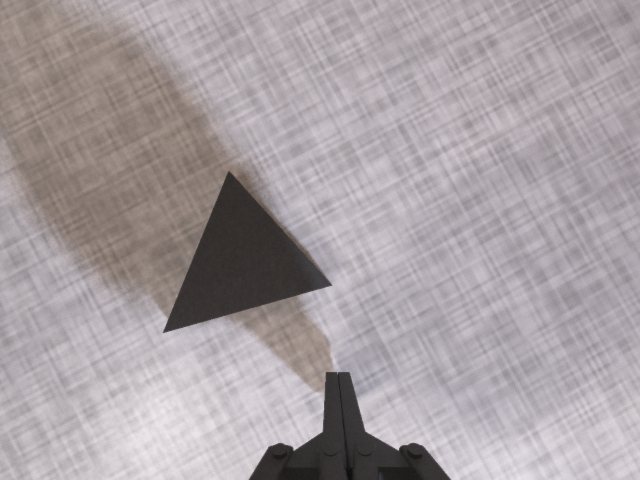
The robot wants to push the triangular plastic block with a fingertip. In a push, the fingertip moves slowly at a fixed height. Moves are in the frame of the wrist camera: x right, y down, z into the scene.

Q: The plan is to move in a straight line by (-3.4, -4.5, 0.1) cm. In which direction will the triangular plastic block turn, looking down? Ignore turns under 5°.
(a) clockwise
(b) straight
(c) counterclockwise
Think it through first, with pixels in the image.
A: The push goes from (337, 391) to (257, 285).
In the image, it goes mostly up.
The center of mass is at (244, 262).
The push's line passes through the center of mass.
Pushing up, through the center of mass, slides it with almost no turn.
Answer: b

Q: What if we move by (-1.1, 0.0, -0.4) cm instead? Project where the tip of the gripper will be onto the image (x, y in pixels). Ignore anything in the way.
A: (310, 396)

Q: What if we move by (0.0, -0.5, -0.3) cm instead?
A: (336, 381)

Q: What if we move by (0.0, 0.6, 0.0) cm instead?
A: (337, 405)
